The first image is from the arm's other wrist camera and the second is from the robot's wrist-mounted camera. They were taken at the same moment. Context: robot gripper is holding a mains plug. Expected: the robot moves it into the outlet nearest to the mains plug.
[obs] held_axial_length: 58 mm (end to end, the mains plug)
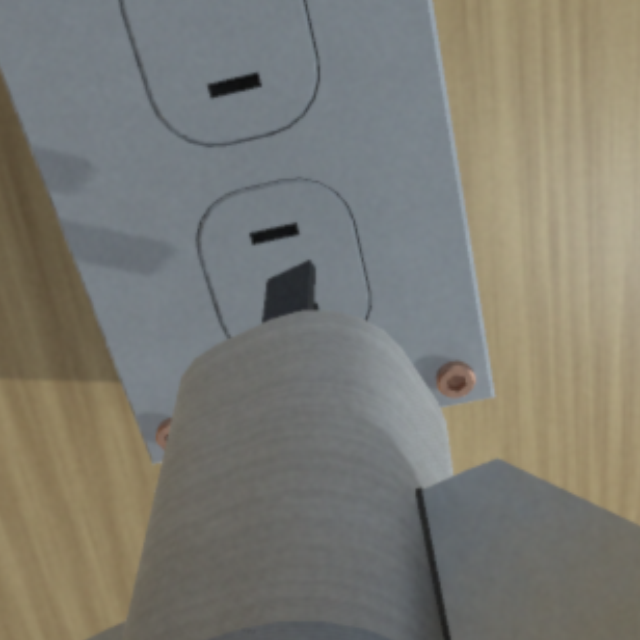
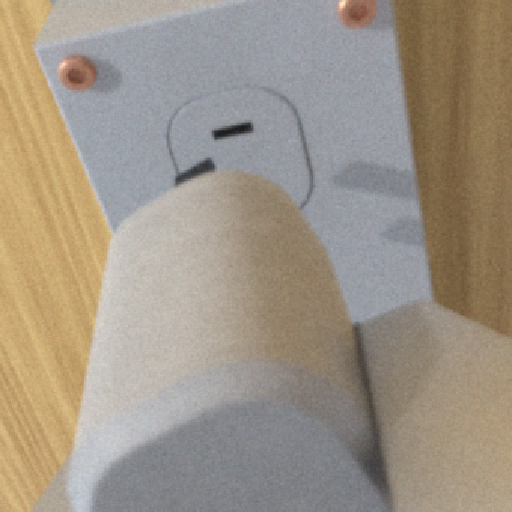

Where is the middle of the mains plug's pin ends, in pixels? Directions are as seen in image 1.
[316, 307]

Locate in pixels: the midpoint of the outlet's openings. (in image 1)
[285, 274]

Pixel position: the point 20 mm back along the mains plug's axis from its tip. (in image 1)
[312, 415]

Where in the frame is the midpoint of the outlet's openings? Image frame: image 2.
[241, 162]

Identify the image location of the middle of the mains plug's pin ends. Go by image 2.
[216, 200]

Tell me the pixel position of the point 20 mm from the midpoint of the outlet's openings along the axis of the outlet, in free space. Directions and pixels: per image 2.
[244, 237]

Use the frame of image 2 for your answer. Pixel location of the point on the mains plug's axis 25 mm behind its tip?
[224, 293]

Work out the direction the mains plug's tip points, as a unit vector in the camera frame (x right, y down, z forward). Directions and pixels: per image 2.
[-0.08, -0.41, 0.91]

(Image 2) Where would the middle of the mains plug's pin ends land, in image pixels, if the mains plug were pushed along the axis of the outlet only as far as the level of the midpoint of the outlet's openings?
[217, 164]

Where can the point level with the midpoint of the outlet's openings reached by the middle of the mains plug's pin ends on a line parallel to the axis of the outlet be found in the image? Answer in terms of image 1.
[314, 272]

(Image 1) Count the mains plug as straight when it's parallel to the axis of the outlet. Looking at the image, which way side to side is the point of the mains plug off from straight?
Right

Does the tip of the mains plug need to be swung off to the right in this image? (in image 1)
No.

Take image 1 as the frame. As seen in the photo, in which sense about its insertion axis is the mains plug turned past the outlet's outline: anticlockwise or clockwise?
anticlockwise

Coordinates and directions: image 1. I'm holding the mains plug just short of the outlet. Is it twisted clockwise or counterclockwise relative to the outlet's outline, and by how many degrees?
Counterclockwise, 17 degrees.

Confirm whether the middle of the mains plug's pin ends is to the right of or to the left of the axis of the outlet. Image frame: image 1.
right

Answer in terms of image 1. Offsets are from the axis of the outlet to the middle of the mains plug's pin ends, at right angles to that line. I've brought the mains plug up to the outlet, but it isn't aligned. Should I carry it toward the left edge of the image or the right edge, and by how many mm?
The left edge, 4 mm

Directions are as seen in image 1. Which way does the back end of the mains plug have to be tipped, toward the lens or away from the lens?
Toward the lens

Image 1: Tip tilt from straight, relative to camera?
8° toward the camera.
